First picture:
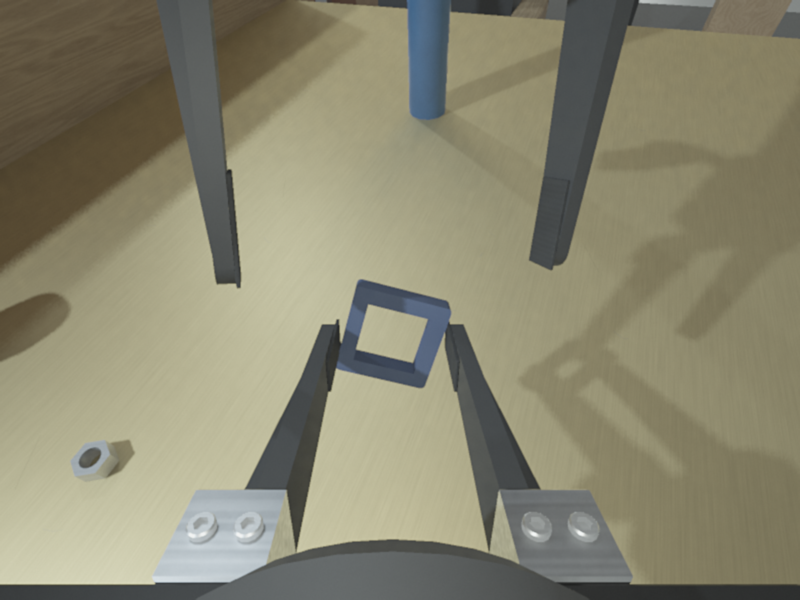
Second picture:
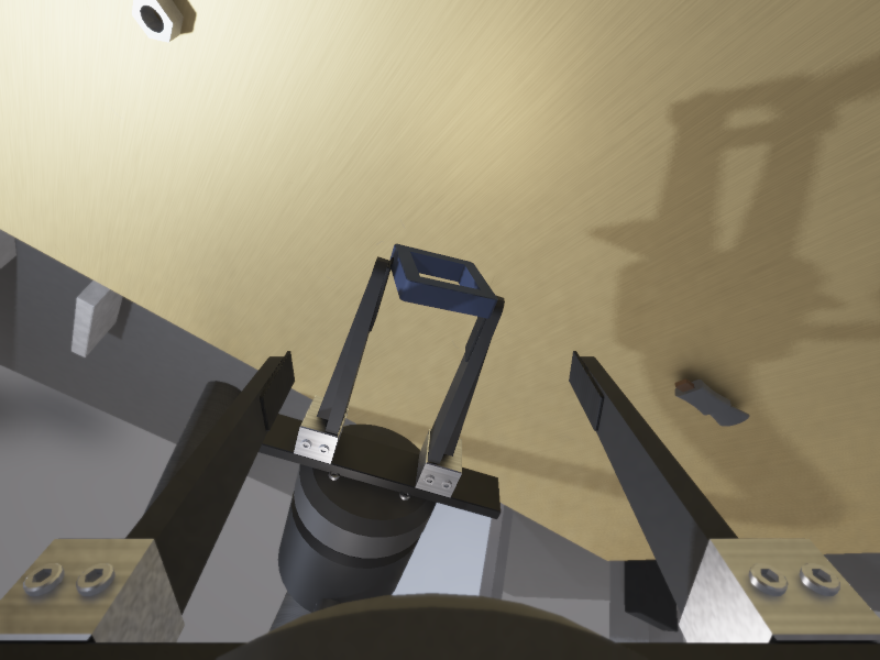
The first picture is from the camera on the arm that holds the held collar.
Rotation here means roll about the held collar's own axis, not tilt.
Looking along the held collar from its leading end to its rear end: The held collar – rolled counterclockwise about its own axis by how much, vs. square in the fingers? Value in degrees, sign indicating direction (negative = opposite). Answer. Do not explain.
+15
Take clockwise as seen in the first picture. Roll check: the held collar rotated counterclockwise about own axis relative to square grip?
No
